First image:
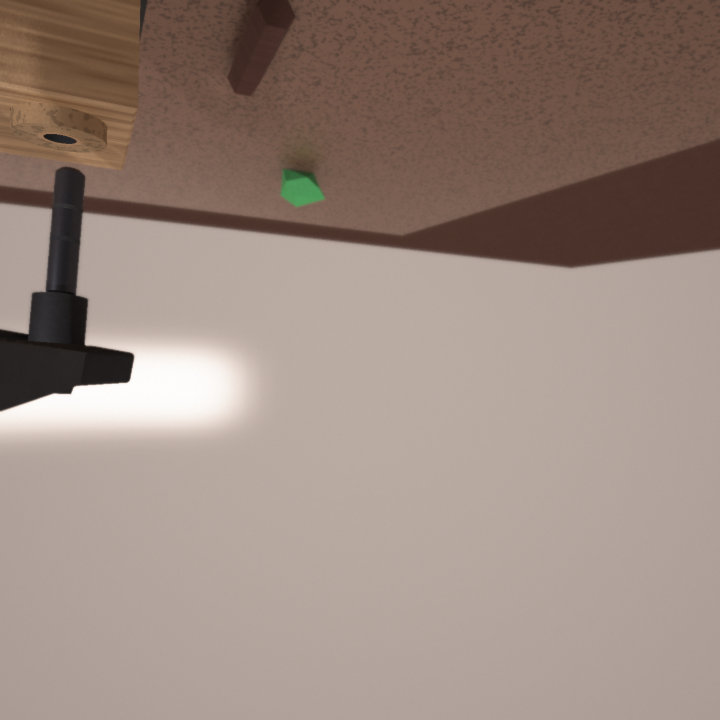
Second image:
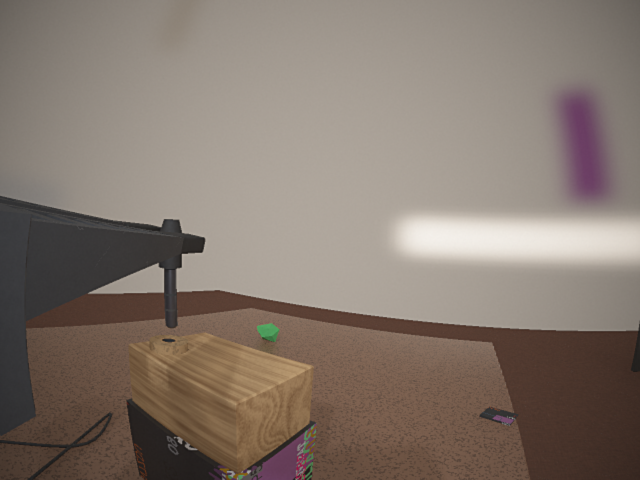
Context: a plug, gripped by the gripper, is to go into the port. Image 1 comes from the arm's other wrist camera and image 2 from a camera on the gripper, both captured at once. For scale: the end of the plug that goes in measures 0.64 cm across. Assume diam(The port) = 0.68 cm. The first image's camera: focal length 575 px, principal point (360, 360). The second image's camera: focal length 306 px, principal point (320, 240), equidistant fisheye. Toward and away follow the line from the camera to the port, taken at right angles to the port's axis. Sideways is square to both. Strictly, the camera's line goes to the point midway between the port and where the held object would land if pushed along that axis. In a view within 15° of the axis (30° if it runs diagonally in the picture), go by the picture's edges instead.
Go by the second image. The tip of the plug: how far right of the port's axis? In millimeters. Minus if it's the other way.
1.5
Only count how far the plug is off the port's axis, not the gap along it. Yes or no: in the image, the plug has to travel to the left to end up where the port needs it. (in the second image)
Yes
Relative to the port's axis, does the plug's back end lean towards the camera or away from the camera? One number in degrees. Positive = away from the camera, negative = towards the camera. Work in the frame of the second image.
-6
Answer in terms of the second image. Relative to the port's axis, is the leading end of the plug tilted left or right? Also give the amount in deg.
right, 3 deg
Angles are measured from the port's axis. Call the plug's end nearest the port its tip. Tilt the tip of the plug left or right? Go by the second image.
Left
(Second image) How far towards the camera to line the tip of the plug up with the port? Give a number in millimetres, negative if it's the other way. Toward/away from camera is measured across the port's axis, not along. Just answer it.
3.7
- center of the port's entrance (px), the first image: (60, 138)
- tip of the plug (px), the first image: (70, 170)
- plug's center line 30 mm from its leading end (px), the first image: (60, 296)
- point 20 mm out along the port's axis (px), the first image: (58, 227)
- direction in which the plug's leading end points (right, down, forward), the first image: [0.04, -1.00, 0.08]
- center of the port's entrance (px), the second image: (168, 340)
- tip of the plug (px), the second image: (171, 326)
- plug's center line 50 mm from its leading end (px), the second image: (171, 224)
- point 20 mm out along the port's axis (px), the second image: (169, 300)
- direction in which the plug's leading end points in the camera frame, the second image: [-0.07, 1.00, 0.06]
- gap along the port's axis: 6.0 mm
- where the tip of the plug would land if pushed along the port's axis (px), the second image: (171, 338)
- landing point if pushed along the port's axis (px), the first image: (71, 144)
